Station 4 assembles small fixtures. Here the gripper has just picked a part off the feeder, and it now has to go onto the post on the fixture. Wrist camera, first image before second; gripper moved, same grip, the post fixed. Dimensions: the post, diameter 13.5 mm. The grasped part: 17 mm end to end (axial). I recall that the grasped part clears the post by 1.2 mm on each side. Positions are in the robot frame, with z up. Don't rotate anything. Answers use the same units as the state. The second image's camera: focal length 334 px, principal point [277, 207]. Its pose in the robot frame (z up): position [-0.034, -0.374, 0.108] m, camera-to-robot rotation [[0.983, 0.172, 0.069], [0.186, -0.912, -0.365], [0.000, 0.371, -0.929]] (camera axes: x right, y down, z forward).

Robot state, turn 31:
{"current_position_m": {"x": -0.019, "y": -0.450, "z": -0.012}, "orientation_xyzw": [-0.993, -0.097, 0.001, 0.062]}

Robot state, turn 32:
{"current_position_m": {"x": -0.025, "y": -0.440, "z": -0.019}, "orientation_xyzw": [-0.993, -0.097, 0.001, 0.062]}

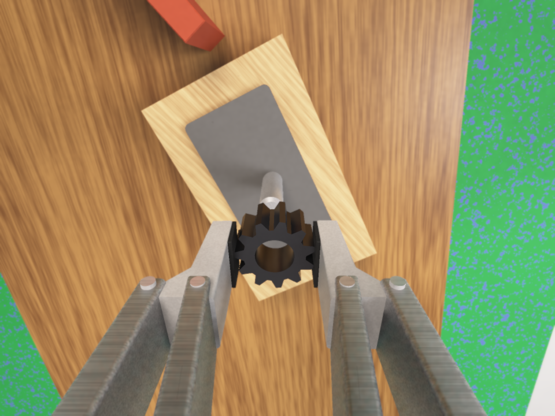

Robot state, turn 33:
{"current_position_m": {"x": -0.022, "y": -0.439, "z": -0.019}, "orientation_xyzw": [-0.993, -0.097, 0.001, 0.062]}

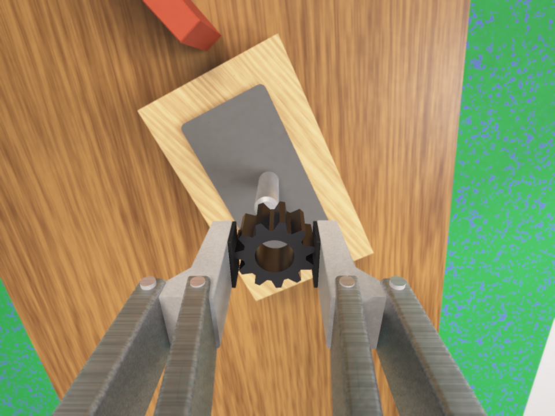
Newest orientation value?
[-0.993, -0.097, 0.001, 0.062]

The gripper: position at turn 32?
{"x": -0.025, "y": -0.440, "z": -0.019}

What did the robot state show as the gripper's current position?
{"x": -0.022, "y": -0.439, "z": -0.019}

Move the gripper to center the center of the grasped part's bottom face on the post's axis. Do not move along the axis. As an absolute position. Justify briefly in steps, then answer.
Now at {"x": -0.022, "y": -0.439, "z": -0.019}
Move by {"x": -0.004, "y": -0.003, "z": 0.000}
x: -0.022 - 0.004 = -0.026
y: -0.439 - 0.003 = -0.442
z: -0.019 + 0.000 = -0.019
So: {"x": -0.026, "y": -0.442, "z": -0.019}
